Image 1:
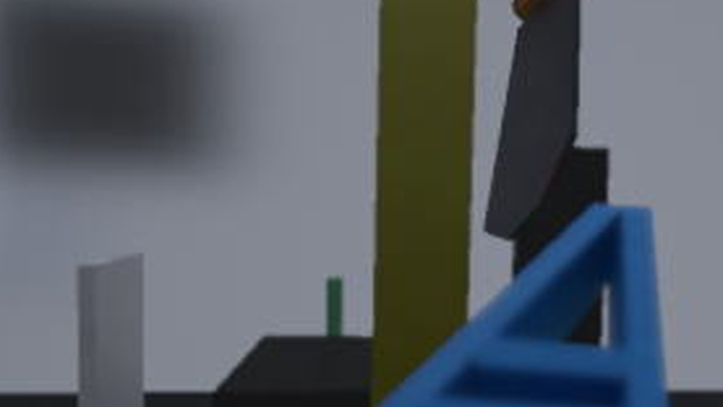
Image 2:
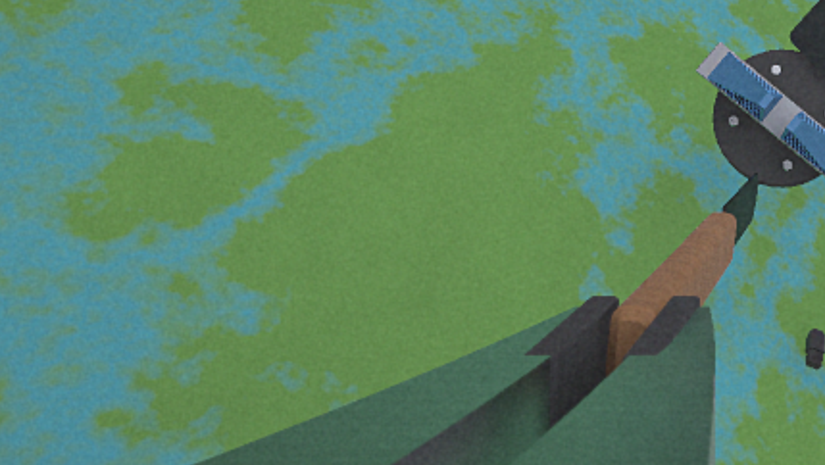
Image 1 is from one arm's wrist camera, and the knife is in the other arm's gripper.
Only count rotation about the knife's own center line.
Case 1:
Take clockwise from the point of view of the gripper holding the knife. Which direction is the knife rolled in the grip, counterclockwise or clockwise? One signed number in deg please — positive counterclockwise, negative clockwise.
-7

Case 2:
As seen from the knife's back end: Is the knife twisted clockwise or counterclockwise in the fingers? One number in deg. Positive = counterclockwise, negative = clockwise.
-7

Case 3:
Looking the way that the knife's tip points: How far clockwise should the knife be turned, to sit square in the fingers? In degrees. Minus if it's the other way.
-7

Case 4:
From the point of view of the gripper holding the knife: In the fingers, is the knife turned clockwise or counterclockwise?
clockwise

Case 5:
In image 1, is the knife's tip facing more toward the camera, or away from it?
toward
